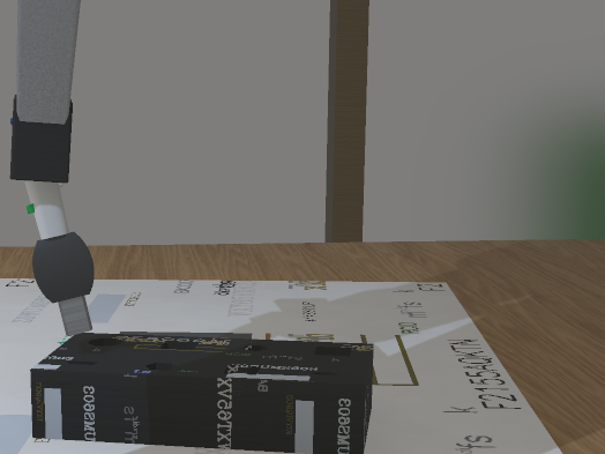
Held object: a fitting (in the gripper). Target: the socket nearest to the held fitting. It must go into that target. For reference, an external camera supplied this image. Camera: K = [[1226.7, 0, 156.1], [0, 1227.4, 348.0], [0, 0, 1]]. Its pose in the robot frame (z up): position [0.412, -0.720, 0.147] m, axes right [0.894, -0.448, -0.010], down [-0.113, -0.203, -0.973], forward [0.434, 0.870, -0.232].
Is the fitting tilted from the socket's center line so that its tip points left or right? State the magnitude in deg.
Right, 13°
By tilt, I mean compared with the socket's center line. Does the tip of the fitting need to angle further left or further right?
Further left
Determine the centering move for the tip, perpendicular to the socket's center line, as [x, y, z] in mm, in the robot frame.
[-3.6, -10.1, 0.0]
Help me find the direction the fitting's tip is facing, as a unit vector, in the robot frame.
[0.16, -0.18, -0.97]
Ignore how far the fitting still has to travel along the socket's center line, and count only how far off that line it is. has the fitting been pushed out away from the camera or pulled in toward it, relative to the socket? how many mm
pushed out away from the camera, 10.7 mm
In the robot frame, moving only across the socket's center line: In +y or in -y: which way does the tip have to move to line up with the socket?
-y
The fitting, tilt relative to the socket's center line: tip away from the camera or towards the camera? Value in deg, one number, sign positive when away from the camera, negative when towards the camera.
-6
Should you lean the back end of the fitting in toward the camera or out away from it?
toward
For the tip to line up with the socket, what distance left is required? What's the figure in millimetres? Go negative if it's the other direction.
-0.6
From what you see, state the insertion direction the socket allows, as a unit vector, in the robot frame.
[0.00, 0.00, -1.00]
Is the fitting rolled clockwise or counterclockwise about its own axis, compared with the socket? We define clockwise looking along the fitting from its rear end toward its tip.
Counterclockwise
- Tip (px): (79, 333)
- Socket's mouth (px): (82, 362)
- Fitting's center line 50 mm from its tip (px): (49, 212)
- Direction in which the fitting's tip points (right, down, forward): [0.23, 0.96, 0.14]
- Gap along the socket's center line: 9.8 mm
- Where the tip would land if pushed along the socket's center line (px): (80, 356)
